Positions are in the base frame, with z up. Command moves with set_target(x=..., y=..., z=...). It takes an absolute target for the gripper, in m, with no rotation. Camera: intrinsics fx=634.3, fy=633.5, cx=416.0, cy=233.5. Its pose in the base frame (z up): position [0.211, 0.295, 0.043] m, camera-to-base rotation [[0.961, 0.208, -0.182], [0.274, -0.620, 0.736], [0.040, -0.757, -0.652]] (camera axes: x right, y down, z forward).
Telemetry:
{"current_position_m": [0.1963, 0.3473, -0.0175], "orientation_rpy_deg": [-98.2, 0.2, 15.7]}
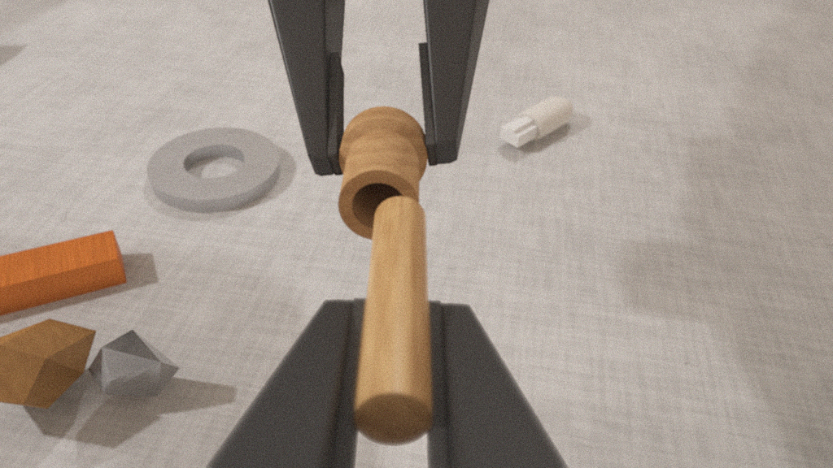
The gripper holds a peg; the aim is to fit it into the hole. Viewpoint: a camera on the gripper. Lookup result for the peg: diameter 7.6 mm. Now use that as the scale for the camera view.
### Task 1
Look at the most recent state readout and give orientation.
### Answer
[-98.2, 0.2, 15.7]

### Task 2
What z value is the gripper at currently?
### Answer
-0.0175
